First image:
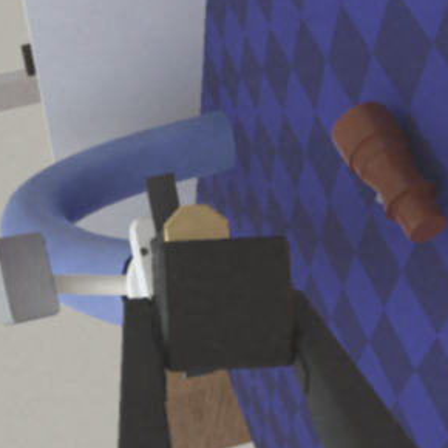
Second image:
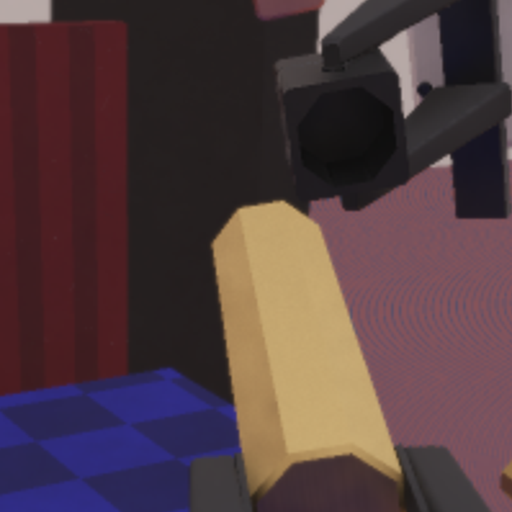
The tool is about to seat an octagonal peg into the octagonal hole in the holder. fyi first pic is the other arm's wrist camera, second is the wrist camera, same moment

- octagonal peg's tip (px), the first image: [196, 235]
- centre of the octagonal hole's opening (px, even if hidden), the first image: [207, 304]
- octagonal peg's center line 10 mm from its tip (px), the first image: [196, 238]
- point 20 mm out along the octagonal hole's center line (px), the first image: [199, 304]
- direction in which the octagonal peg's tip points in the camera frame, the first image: [-0.06, -0.06, -1.00]
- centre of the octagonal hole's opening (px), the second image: [347, 137]
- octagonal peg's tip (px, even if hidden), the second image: [267, 253]
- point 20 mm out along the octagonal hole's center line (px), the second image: [356, 159]
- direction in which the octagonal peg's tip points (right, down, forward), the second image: [-0.05, -0.52, 0.85]
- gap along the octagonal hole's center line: 60.1 mm
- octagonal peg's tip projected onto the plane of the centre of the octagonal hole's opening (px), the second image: [254, 173]
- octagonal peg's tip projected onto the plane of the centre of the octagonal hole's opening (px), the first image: [220, 213]
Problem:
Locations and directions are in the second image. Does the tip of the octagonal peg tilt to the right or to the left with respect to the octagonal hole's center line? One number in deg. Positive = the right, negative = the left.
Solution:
-0.7
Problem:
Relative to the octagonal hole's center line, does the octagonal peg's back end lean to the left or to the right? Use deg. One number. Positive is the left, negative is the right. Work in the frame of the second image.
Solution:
-0.7
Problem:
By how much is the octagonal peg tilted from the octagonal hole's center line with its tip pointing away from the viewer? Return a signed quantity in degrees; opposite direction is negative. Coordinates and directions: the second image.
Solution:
-4.6
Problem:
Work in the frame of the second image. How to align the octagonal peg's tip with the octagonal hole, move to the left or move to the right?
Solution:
right
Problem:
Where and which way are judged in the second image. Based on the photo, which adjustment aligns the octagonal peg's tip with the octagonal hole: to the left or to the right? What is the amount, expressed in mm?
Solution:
23.6 mm right
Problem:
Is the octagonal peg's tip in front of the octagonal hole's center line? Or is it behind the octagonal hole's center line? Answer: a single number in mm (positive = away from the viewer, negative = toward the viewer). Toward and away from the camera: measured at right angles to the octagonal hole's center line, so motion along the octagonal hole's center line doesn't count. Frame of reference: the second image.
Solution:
1.0
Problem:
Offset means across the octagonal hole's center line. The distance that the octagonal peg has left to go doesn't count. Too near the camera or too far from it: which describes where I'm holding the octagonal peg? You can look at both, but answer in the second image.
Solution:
Too far from it.
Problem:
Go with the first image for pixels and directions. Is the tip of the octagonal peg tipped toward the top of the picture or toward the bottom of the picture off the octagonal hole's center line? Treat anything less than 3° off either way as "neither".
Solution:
neither
